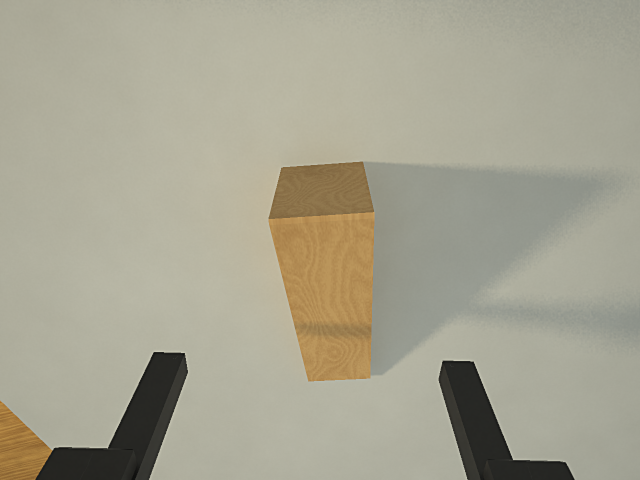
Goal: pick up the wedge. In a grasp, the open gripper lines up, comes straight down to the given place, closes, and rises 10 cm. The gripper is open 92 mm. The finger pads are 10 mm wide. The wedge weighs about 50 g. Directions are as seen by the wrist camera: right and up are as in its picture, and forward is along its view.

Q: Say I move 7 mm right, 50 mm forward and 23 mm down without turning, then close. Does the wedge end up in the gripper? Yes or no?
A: No

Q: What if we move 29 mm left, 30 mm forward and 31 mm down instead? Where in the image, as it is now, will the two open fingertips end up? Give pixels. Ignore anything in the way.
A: (141, 414) and (353, 420)

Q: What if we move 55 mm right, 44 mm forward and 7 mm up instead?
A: (334, 319) and (532, 324)

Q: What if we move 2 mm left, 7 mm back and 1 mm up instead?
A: (175, 365) and (440, 372)

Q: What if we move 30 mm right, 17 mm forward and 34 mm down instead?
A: (274, 433) and (502, 440)

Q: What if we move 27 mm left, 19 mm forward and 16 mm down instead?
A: (133, 388) and (360, 394)

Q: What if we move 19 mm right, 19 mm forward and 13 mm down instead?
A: (248, 380) and (474, 387)

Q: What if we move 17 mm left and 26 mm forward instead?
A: (164, 344) and (383, 351)

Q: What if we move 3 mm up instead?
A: (186, 354) and (440, 362)
